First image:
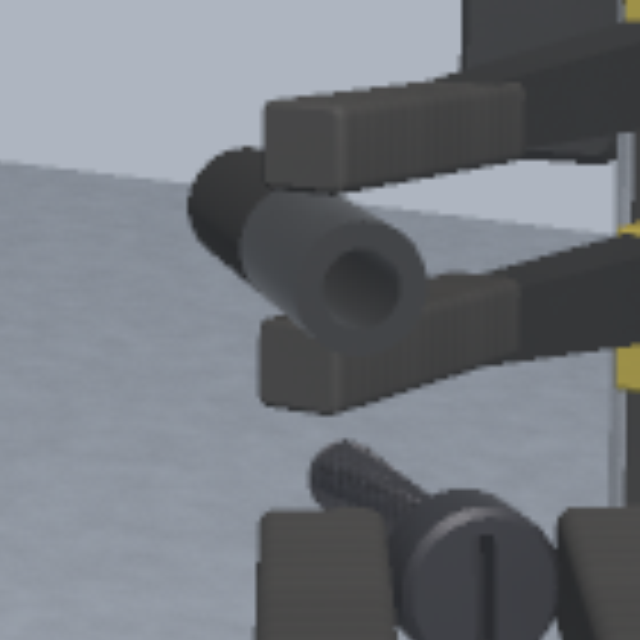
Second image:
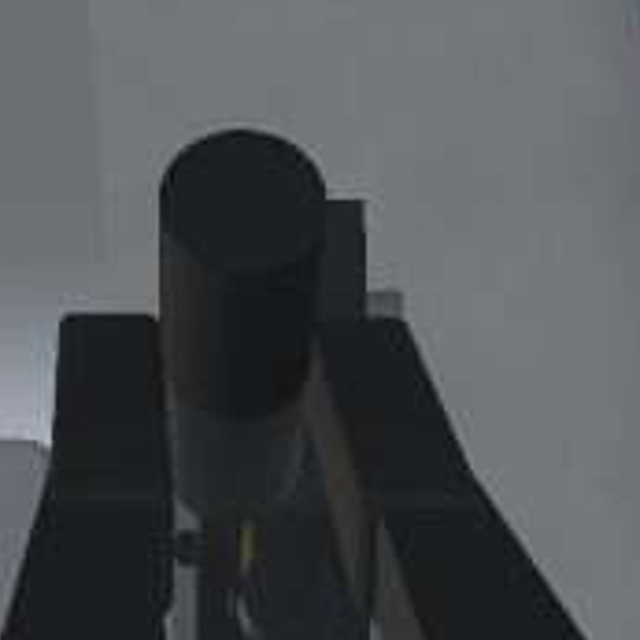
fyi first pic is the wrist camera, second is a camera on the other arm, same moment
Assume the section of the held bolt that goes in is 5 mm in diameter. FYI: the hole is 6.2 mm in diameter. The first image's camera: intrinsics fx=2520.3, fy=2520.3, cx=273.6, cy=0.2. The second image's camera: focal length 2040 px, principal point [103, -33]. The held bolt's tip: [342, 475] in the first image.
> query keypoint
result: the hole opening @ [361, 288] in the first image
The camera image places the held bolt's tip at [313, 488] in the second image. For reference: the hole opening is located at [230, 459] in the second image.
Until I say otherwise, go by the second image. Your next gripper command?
Swing the held bolt's back end 2 degrees to the right, pivoting on its tip. Move the held bolt 0.0067 m to the left and 0.0086 m nearer to the camera. Then push it straight in.
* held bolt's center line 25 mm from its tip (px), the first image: [469, 579]
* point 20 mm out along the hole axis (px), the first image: [446, 349]
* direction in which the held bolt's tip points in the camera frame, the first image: [-0.26, -0.06, 0.96]
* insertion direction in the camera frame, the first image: [-0.25, -0.09, 0.96]
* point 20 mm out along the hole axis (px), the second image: [225, 564]
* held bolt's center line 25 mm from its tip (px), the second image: [289, 601]
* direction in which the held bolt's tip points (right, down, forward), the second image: [0.01, -0.63, -0.78]
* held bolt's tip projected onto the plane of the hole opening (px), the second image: [327, 366]
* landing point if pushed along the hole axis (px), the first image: [259, 393]
